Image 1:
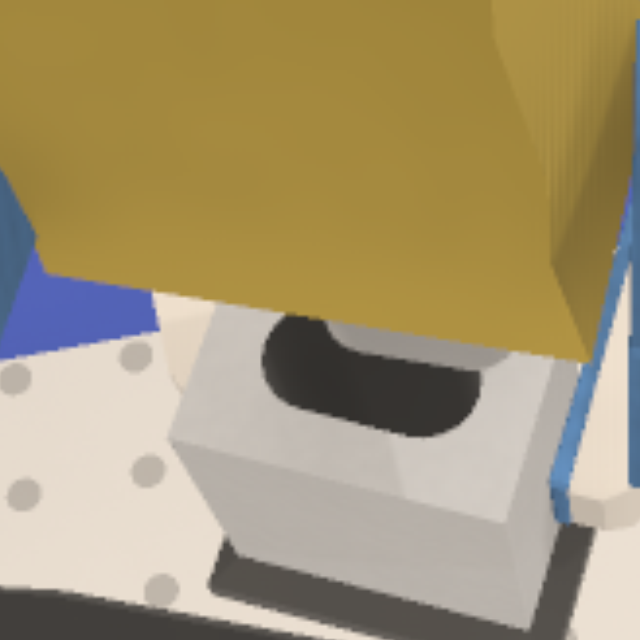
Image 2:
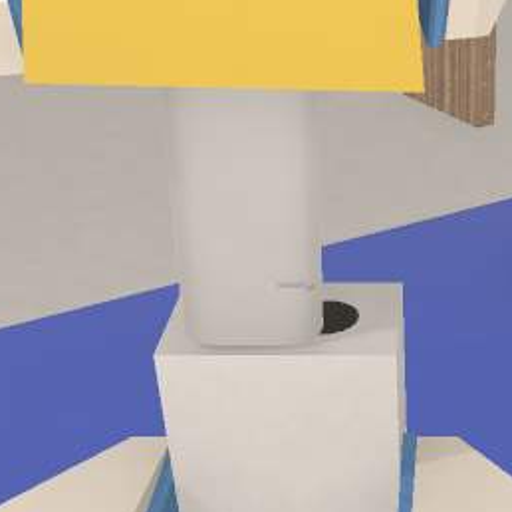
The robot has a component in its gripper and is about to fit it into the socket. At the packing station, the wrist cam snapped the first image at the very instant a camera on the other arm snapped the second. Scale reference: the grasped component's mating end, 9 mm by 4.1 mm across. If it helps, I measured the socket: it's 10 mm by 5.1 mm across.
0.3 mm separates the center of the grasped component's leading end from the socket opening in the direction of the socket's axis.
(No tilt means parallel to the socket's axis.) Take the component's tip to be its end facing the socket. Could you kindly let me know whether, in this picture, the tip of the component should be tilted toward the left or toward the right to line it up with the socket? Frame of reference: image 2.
The tip should be tilted toward the right.
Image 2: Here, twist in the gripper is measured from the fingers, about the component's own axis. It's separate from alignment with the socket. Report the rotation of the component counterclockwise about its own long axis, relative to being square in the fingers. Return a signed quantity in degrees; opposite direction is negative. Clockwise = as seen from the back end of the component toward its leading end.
-11
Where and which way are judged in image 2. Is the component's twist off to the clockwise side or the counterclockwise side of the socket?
counterclockwise
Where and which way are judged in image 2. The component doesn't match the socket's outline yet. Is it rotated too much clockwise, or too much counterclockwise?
It's rotated too much counterclockwise.
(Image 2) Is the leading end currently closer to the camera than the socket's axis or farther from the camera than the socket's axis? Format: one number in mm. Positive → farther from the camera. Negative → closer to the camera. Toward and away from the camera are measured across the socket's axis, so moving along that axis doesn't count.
-2.4
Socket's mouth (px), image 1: [371, 369]
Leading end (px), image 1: [424, 320]
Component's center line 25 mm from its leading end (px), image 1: [321, 65]
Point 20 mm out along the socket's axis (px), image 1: [306, 177]
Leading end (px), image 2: [253, 331]
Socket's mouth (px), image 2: [284, 317]
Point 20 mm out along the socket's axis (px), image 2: [256, 5]
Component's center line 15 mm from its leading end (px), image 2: [240, 99]
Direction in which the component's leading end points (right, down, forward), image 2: [-0.04, 0.84, 0.54]
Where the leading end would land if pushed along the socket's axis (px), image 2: [254, 336]
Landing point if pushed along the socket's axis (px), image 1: [425, 323]
